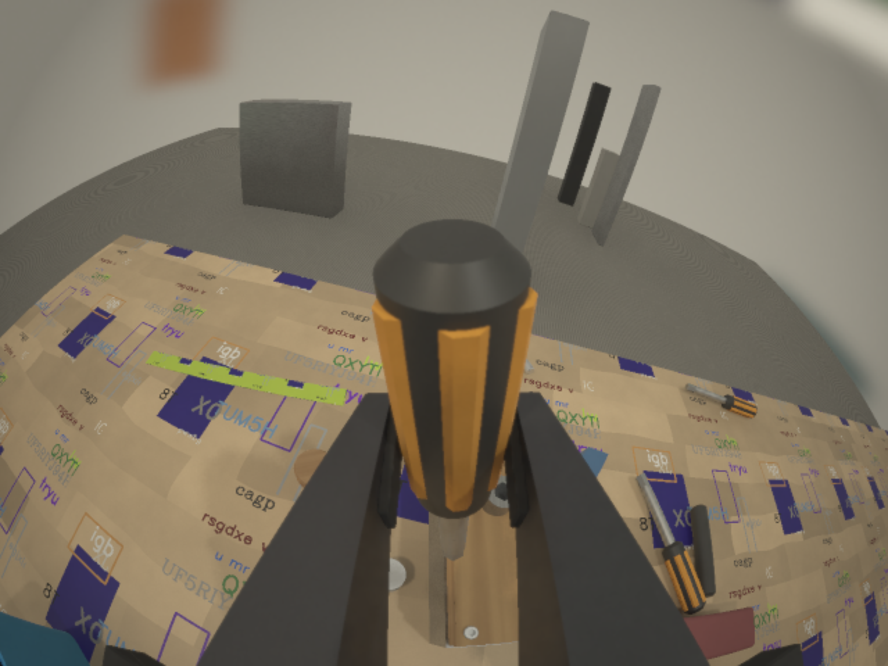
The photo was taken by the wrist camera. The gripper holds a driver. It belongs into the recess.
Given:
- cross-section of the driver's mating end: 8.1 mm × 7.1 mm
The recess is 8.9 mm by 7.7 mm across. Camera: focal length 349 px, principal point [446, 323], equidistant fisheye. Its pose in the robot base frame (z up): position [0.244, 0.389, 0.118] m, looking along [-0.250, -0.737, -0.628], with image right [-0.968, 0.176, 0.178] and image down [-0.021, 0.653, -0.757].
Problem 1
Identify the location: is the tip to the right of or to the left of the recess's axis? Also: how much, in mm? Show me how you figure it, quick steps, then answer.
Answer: Tip at [453, 551], recess at [503, 491]
Gap along the axis ≈ 2.4 mm
Pushed straight in, it lands at [452, 552]
Its miss has a component of 54.6 px left
Scale that way ≈ 2.49 px/mm
Offset = 54.6 / 2.49 = 21.9 mm
=> Left, 21.9 mm
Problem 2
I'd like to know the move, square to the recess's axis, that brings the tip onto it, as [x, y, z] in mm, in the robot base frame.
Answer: [-26.4, -22.5, 0.0]
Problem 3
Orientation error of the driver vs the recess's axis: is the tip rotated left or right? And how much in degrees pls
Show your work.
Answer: Tip at [453, 551]
50 mm back along its center line: [453, 504]
If it were straight, that would be at [493, 505]
The difference has a component of 39.4 px left
At about 4.07 px/mm, that's 39.4 / 4.07 = 9.7 mm
Its top leans asin(9.7 / 50) = 11° that way, so its tip points right
=> Right, 11 degrees
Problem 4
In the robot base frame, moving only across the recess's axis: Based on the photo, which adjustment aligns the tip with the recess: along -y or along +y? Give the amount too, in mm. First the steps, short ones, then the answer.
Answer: Move right ≈ 21.9 mm, along [-0.98, 0.18, 0.00]
Move toward the bottom of the picture ≈ -26.9 mm, along [0.18, 0.98, 0.00]
y: 21.9 × 0.18 + -26.9 × 0.98 = -22.4 mm
=> -y, 22.4 mm
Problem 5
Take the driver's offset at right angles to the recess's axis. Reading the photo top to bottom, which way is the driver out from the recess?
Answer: Toward the bottom
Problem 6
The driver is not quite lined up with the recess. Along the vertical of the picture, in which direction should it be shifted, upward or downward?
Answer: Upward
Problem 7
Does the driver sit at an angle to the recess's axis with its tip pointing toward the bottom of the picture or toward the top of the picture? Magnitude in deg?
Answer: 0 degrees
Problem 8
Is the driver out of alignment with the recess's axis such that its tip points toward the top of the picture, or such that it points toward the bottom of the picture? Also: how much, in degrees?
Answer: 0 degrees
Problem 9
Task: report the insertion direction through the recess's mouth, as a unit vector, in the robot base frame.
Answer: [0.00, 0.00, -1.00]
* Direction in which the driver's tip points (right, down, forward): [0.02, 0.77, 0.63]
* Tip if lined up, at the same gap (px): [505, 489]
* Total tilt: 11 degrees
